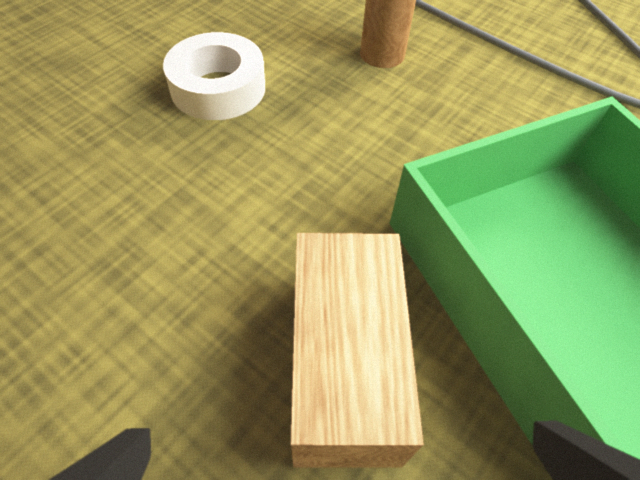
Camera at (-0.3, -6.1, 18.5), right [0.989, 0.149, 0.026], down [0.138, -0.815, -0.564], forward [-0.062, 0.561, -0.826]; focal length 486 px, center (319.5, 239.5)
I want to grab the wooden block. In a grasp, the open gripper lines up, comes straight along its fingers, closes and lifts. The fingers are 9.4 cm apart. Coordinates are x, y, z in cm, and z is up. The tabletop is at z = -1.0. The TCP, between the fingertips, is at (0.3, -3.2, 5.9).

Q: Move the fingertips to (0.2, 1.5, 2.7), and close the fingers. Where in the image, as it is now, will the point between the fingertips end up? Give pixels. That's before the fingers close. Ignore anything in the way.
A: (353, 320)

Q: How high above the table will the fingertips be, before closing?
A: 3.7 cm

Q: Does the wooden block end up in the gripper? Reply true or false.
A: true

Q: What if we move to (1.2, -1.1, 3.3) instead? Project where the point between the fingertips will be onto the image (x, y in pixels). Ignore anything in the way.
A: (376, 390)

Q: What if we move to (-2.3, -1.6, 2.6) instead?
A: (265, 397)
